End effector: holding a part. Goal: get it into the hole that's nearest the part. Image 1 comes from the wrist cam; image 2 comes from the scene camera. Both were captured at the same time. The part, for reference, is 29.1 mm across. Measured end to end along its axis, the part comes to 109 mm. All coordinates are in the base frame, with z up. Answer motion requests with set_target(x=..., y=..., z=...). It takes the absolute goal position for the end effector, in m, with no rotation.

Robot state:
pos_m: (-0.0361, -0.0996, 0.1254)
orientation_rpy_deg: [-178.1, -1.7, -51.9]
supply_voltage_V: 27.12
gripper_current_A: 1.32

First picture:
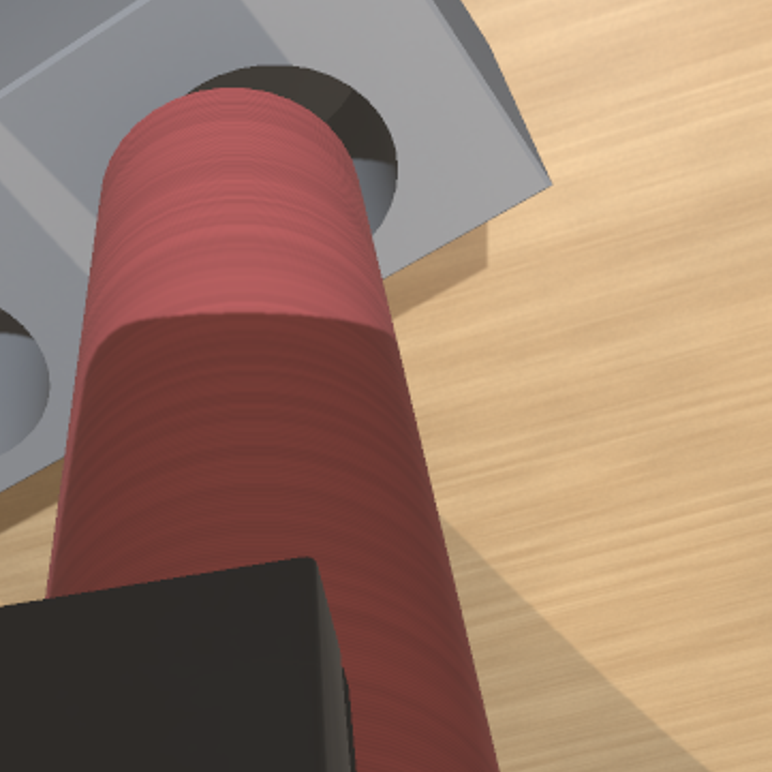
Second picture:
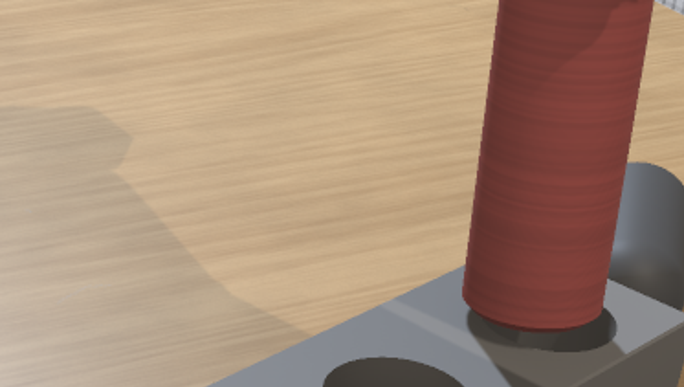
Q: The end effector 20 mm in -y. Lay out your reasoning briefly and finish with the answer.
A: Now at (-0.0361, -0.0996, 0.1254)
Move by (0.0000, -0.0200, 0.0000)
x: -0.0361 + 0.0000 = -0.0361
y: -0.0996 - 0.0200 = -0.1196
z: 0.1254 + 0.0000 = 0.1254
Answer: set_target(x=-0.0361, y=-0.1196, z=0.1254)
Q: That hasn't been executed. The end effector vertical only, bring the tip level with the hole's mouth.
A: set_target(x=-0.0361, y=-0.0996, z=0.1225)
